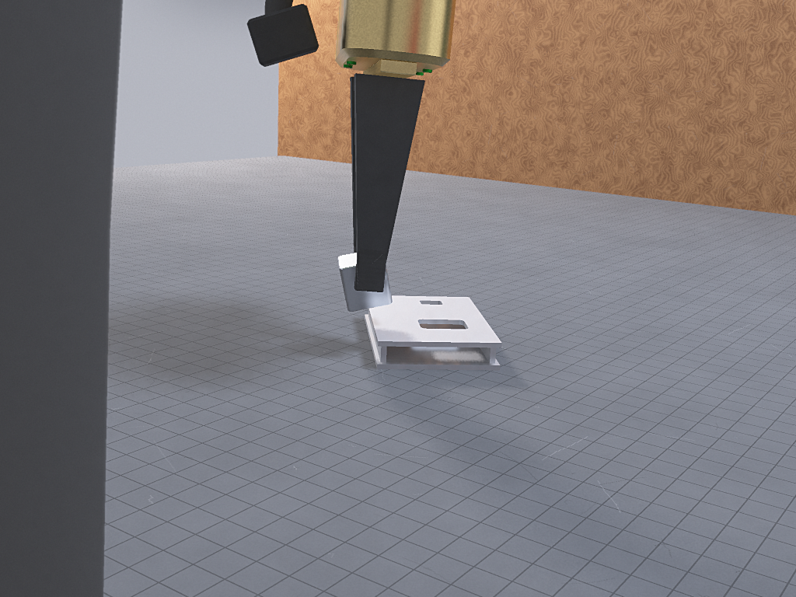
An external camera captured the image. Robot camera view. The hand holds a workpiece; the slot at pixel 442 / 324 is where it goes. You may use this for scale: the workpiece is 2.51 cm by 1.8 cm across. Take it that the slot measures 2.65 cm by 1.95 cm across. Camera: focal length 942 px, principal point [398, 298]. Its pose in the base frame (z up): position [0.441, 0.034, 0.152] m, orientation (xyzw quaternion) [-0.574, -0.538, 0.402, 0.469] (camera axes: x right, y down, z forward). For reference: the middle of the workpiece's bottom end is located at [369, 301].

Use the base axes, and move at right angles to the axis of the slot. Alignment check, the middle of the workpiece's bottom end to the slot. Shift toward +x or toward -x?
+x

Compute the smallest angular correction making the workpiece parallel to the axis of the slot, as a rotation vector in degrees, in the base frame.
[-13, -11, 0]

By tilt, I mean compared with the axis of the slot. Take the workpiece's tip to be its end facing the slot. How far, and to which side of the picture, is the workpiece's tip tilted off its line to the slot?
11° to the right

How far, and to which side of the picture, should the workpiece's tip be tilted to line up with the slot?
11° to the left

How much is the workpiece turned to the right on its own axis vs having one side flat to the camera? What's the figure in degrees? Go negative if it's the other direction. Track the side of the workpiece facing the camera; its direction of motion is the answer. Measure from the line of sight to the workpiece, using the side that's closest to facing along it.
0

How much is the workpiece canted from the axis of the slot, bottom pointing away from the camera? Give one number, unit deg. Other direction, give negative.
13

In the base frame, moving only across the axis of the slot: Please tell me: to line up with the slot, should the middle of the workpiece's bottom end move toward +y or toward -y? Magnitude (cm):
+y, 4.11 cm

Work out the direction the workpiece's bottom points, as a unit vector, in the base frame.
[-0.19, 0.22, -0.96]

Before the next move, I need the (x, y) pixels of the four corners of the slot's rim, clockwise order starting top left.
[417, 319], [463, 319], [469, 329], [421, 328]

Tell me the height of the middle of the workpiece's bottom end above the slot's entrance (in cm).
1.13 cm

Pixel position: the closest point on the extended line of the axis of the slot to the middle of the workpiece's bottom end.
[443, 304]

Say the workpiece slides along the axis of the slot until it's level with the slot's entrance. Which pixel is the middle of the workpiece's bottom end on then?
[368, 321]
